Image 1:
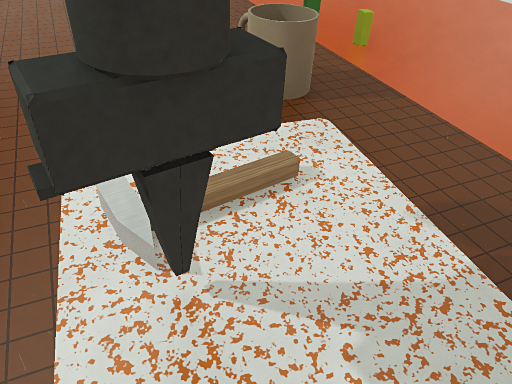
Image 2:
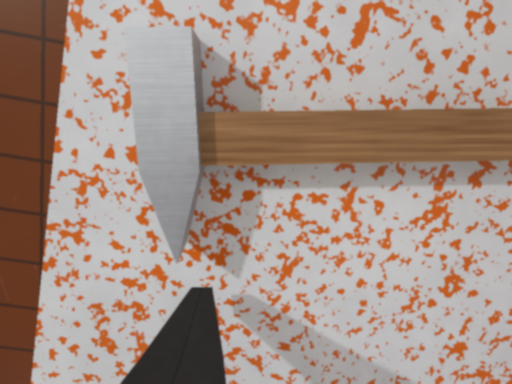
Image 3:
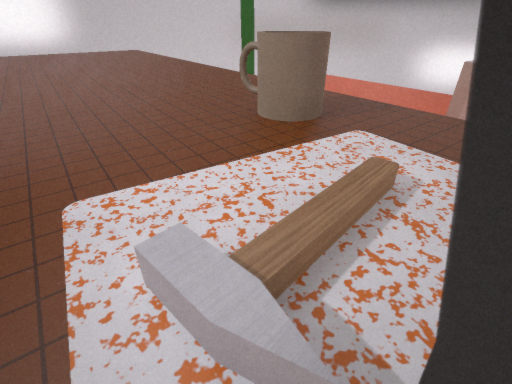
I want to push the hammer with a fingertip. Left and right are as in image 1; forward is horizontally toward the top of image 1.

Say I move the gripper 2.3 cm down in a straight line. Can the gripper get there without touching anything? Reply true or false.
false
